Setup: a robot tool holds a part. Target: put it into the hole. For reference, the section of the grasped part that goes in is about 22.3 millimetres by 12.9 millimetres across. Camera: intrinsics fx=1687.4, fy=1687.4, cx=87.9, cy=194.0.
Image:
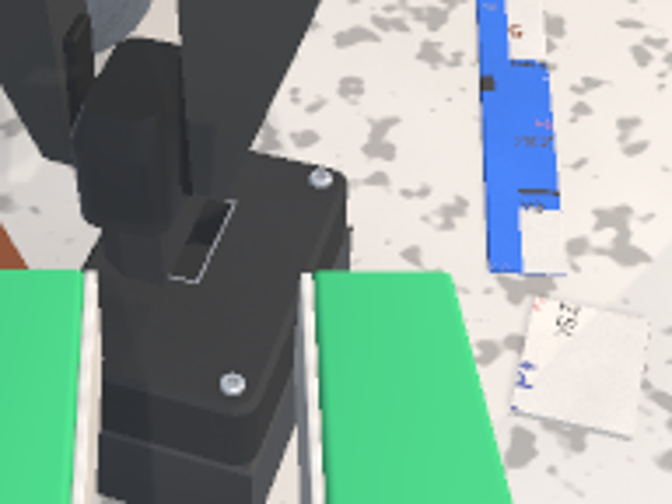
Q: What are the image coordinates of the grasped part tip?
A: x=152, y=236

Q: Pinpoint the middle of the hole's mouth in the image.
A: x=183, y=233

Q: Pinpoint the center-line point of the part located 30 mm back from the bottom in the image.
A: x=139, y=114

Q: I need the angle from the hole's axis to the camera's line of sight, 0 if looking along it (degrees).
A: 44°

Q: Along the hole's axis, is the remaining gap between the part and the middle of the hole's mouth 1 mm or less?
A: No

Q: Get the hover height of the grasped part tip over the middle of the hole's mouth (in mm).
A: 16.1 mm

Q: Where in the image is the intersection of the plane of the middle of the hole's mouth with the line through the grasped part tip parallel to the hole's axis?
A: x=155, y=295

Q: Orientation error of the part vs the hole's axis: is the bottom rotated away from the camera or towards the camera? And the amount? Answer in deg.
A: 0°

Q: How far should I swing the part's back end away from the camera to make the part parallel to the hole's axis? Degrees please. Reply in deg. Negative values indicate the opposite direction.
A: 0

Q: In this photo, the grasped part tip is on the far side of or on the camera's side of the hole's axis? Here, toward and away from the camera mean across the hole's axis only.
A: Camera's side

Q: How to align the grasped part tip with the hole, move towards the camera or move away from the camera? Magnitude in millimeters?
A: Away, 16.1 mm

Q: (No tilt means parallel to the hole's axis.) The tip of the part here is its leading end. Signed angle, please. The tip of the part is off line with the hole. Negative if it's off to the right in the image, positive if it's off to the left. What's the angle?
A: -3°

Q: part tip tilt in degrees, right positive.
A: 3

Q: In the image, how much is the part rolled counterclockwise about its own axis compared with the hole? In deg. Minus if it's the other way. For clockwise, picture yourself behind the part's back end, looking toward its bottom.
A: 0
